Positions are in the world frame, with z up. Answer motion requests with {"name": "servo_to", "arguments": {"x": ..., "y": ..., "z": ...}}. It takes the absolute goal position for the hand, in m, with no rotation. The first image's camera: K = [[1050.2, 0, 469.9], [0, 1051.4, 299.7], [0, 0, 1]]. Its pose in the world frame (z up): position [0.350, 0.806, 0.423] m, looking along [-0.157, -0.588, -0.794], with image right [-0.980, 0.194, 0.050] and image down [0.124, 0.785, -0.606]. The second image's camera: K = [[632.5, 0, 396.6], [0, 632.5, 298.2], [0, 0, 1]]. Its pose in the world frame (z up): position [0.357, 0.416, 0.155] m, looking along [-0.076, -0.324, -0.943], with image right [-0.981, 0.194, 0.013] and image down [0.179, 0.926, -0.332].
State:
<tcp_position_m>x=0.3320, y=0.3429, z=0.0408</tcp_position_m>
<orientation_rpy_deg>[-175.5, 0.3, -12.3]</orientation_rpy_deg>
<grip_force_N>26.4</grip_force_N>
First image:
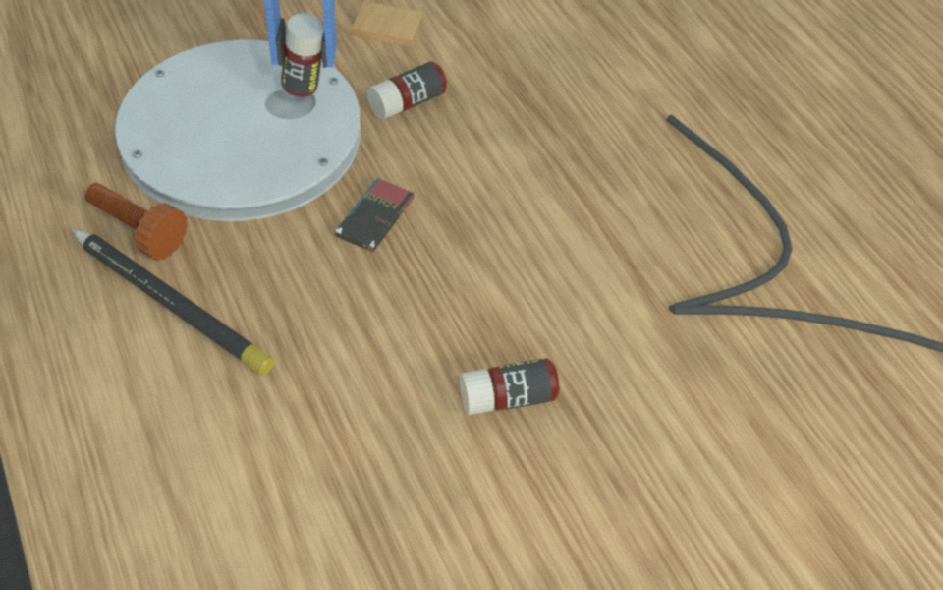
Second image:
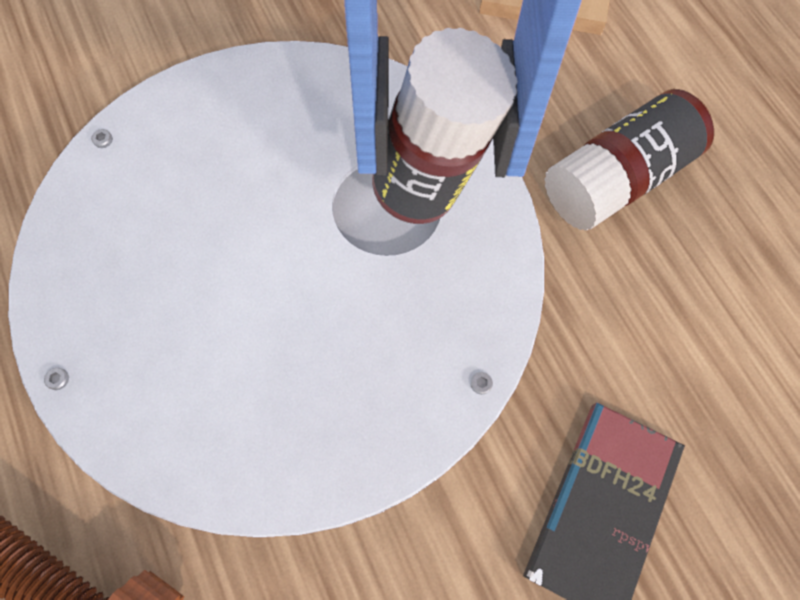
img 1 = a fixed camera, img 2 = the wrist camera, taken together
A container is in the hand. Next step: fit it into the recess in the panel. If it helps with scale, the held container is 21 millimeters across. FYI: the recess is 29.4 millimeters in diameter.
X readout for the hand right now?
0.3320
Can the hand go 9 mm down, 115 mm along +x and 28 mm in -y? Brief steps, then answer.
Now at x=0.3320, y=0.3429, z=0.0408
Move by x=0.1150, y=-0.0280, z=-0.0090
x: 0.3320 + 0.1150 = 0.4470
y: 0.3429 - 0.0280 = 0.3149
z: 0.0408 - 0.0090 = 0.0318
Answer: {"name": "servo_to", "arguments": {"x": 0.4470, "y": 0.3149, "z": 0.0318}}
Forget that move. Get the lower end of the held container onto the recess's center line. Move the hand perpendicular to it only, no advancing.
{"name": "servo_to", "arguments": {"x": 0.3378, "y": 0.3388, "z": 0.0408}}
